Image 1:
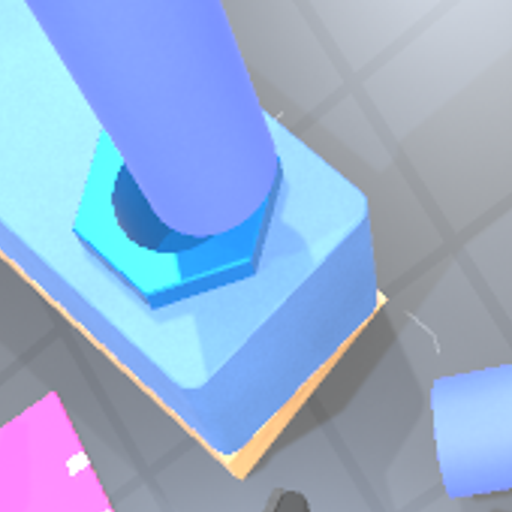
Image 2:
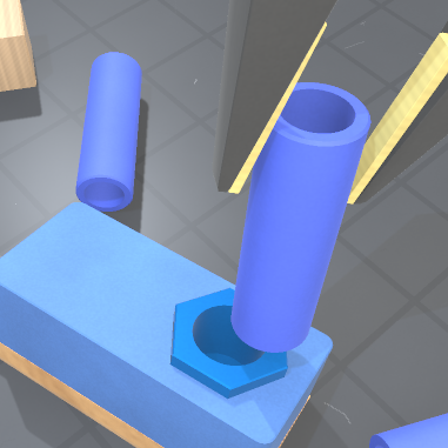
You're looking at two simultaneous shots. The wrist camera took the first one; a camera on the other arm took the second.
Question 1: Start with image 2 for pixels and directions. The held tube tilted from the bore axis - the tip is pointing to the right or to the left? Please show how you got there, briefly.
Tip at [270, 320]
50 mm back along its center line: [306, 155]
If it were straight, that would be at [329, 153]
The difference has a component of 21.0 px to the left
At about 5.28 px/mm, that's 21.0 / 5.28 = 4.0 mm
Its tail end leans asin(4.0 / 50) = 5° that way, so its tip points to the right
So: right
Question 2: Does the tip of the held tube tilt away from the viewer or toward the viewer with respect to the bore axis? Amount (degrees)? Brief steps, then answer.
If it were straight, the held tube would be seen about 43° from end-on
It's seen about 40° from end-on
Its tail end leans 43 - 40 = 3° toward the viewer, so its tip points away from the viewer
So: away, 3 deg
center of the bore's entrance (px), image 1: [173, 192]
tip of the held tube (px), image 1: [210, 171]
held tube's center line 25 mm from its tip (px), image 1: [143, 35]
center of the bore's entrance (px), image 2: [230, 334]
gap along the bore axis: 8.6 mm
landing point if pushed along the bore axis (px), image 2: [262, 342]
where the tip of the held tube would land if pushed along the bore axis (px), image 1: [223, 208]
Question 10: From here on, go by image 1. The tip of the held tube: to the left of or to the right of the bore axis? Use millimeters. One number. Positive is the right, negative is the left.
6.2
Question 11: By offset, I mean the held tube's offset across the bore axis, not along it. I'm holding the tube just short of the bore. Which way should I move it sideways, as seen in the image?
Left.
